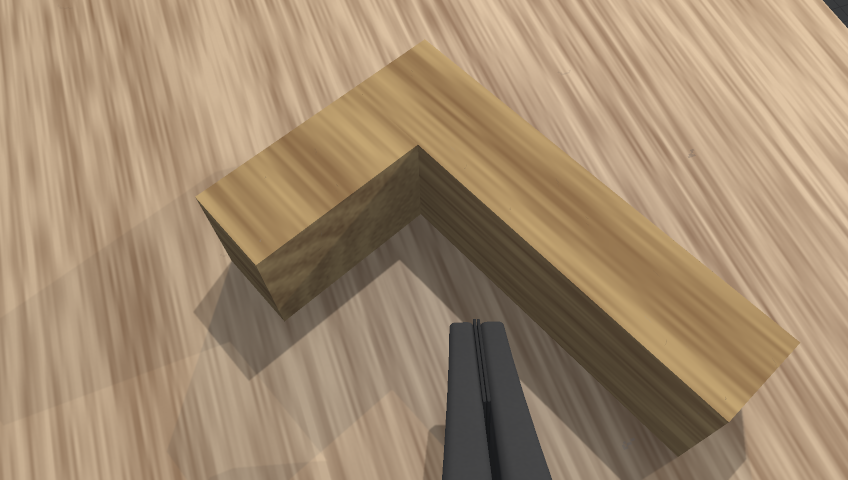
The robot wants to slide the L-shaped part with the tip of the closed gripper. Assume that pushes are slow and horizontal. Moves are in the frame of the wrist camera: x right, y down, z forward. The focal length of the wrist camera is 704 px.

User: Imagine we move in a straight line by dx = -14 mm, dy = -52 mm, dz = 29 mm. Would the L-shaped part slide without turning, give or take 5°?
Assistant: No.

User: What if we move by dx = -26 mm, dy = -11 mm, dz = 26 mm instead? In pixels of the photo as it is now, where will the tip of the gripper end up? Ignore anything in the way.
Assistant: [370, 291]

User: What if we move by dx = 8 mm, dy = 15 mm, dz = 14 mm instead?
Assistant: [505, 400]

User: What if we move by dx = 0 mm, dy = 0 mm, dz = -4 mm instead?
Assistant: [477, 352]
